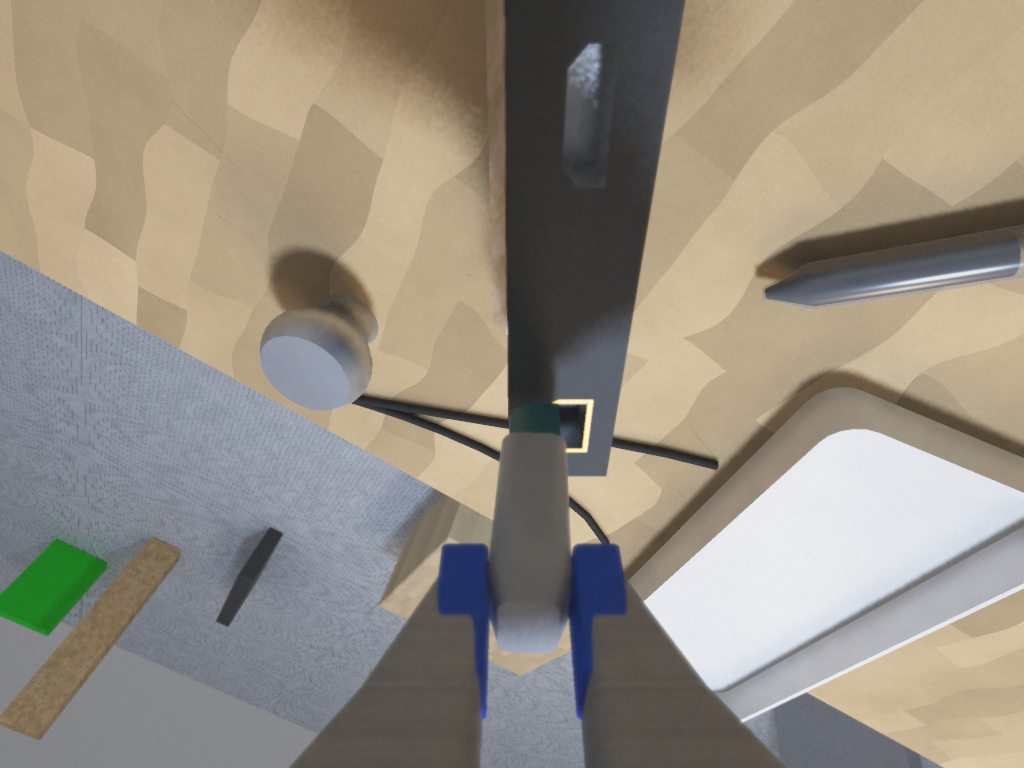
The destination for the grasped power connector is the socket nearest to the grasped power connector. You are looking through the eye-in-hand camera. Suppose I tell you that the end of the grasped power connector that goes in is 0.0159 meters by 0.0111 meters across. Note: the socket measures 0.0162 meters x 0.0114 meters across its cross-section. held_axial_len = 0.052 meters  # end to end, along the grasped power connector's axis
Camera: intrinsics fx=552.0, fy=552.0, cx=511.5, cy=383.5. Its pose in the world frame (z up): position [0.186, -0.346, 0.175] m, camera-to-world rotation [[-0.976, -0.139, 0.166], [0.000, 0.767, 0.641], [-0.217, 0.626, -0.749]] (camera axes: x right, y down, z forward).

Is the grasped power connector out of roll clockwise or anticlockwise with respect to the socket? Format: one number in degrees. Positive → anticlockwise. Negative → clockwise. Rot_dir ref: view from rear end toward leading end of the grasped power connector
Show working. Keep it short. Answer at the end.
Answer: Across its leading end, its midline runs from (511, 428) to (557, 430)
Matched to the socket, that would run from (511, 428) to (557, 430)
So it's rolled about 0°
Answer: 0
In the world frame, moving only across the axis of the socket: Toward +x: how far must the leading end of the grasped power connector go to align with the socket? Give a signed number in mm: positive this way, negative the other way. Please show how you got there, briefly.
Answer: Move to the right ≈ 7.1 mm, along [-0.97, -0.10, -0.22]
Move further from the camera ≈ 7.1 mm, along [-0.09, 1.00, -0.02]
x: 7.1 × -0.97 + 7.1 × -0.09 = -7.5 mm
Answer: -7.5
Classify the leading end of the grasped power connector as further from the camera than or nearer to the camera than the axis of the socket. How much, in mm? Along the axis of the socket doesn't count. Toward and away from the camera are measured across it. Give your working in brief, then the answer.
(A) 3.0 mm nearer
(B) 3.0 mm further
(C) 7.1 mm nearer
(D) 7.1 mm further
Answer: Leading end at (534, 429), socket at (562, 426)
Gap along the axis ≈ 7.3 mm
Pushed straight in, it lands at (533, 408)
Its miss has a component of 20.4 px nearer to the camera
Scale that way ≈ 2.87 px/mm
Offset = 20.4 / 2.87 = 7.1 mm
Answer: C
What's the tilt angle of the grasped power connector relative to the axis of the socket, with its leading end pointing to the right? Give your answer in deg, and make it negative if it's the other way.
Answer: 2
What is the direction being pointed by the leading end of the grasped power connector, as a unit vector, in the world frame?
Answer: [0.16, 0.12, -0.98]
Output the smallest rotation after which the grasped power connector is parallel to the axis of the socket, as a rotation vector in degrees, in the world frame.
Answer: [-7, -3, -1]
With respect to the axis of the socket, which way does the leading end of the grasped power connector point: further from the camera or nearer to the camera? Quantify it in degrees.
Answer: 7 degrees further
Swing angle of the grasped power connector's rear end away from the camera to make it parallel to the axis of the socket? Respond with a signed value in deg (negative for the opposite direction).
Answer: 7
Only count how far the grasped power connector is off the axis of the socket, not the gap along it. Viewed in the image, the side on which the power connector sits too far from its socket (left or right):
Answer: Left
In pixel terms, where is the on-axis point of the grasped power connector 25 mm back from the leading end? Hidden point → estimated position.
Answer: (531, 505)
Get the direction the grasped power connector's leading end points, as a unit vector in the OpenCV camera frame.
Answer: [0.05, -0.55, 0.84]
